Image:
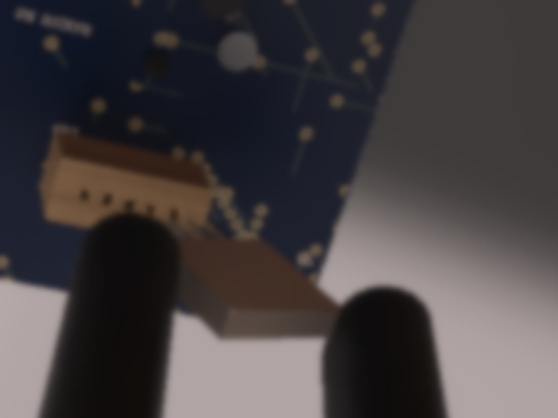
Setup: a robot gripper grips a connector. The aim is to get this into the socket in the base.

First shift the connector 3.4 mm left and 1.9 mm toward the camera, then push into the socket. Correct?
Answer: Not yet. Swing the connector's tail end 18.4 degrees left and 11.5 degrees toward the camera, pivoting on its tip. Then make that move, and guide it straight in.
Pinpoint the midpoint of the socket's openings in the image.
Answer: (130, 204)
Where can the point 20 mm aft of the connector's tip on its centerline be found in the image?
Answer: (269, 311)
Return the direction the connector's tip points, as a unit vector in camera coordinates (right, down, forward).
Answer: [-0.53, -0.37, 0.76]
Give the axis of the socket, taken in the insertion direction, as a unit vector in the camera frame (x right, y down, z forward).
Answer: [-0.19, -0.33, 0.93]
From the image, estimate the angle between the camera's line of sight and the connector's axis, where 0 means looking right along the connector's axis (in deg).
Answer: 40.8 degrees
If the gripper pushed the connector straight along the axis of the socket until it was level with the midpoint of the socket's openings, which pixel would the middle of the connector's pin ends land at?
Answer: (164, 209)
